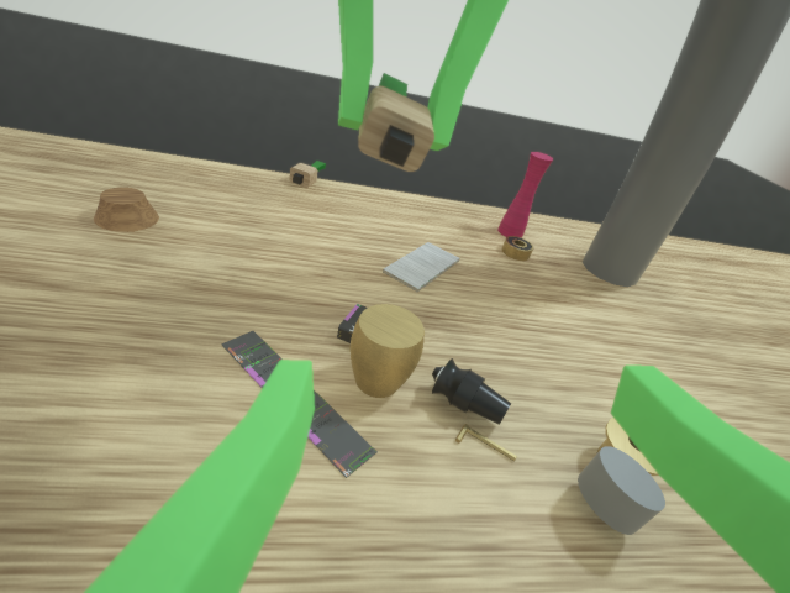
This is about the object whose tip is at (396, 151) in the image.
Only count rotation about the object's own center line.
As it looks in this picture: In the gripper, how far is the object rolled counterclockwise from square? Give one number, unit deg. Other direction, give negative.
-8.4
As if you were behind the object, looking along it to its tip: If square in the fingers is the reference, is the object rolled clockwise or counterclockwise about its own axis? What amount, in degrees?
8.4° counterclockwise
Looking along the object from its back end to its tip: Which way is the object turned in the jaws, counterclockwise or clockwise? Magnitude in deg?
8.4° counterclockwise
